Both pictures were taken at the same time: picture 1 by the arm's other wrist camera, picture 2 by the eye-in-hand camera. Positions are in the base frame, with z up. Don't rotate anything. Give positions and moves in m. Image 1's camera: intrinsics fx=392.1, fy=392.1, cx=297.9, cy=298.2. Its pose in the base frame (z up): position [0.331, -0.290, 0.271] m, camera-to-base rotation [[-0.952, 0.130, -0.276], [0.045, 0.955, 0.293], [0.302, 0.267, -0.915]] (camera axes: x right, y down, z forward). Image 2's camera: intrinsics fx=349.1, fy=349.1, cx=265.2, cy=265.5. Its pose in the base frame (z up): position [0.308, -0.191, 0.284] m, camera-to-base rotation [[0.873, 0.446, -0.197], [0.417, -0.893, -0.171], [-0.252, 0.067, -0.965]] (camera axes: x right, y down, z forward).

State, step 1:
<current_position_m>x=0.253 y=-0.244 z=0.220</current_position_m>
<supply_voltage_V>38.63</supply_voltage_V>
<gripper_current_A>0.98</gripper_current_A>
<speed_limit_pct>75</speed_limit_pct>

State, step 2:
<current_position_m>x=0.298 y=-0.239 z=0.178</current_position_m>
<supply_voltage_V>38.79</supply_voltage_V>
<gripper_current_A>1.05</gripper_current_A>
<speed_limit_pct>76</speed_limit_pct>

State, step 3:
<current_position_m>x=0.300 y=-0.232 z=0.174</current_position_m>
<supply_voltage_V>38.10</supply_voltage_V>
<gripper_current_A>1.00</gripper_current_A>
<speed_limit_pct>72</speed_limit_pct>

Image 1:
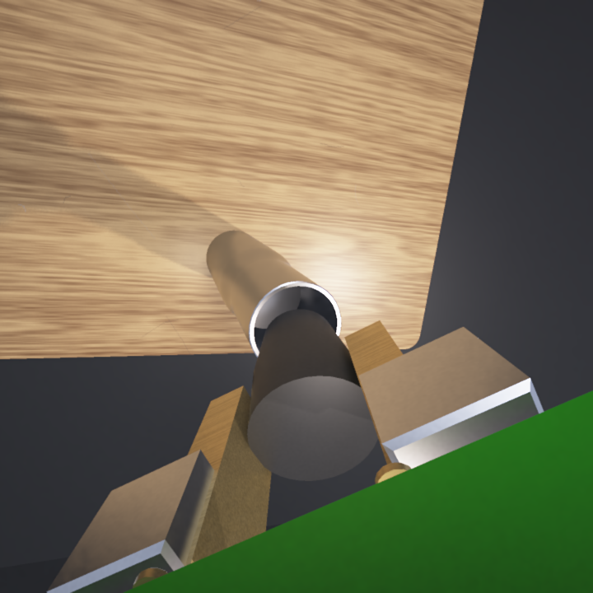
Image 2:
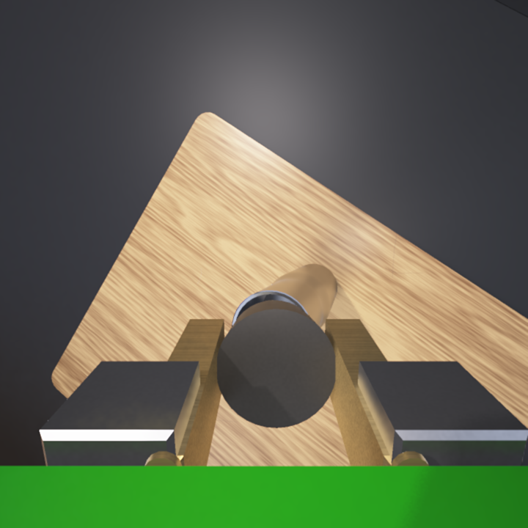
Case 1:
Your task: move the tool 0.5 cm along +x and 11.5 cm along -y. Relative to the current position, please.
x=0.005 y=-0.115 z=0.000
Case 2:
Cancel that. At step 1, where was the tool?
x=0.253 y=-0.244 z=0.220
